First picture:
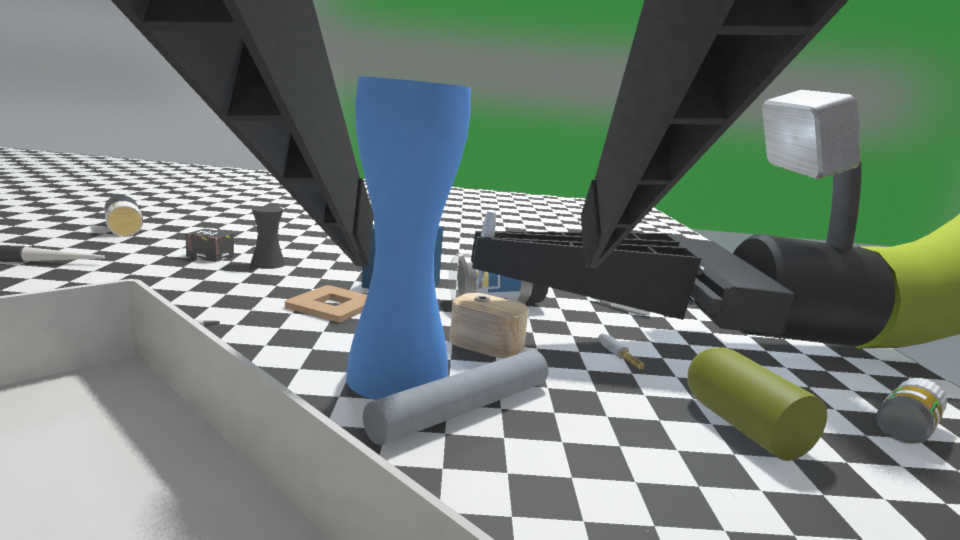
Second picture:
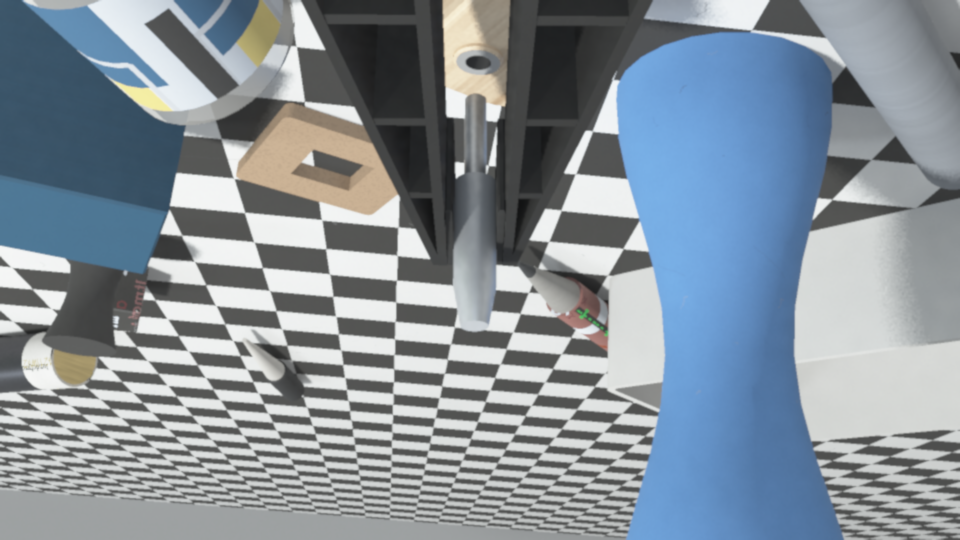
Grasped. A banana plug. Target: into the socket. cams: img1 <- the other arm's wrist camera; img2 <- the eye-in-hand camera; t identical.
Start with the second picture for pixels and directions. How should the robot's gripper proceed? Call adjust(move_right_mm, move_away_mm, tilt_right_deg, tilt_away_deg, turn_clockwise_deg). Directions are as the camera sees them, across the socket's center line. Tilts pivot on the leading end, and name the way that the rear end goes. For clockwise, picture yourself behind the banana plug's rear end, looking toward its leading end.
adjust(0.0, -2.6, -3, 4, 0)
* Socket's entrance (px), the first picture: [482, 297]
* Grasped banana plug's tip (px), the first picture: [478, 287]
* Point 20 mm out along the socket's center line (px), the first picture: [485, 264]
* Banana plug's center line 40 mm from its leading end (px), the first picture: [490, 220]
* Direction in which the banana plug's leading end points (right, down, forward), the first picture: [-0.16, 0.93, 0.32]
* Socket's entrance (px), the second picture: [478, 62]
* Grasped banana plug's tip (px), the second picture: [475, 97]
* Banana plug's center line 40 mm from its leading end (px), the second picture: [474, 297]
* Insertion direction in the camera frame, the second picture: [0.07, -0.93, 0.36]
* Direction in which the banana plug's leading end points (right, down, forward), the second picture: [0.00, -0.91, 0.42]
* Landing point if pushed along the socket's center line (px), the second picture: [477, 70]
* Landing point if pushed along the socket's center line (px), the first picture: [477, 297]
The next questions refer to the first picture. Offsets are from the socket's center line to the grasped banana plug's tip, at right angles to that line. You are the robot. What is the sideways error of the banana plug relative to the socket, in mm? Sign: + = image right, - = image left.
-2.6 mm
